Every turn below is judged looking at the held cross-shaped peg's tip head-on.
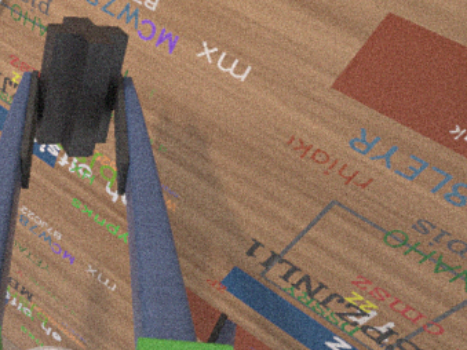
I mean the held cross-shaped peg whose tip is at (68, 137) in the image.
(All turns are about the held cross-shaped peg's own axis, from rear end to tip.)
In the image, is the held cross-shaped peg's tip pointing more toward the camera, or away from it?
away
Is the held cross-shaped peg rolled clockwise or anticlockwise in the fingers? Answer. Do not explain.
clockwise
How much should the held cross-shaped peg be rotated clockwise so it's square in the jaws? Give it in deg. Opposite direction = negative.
-20
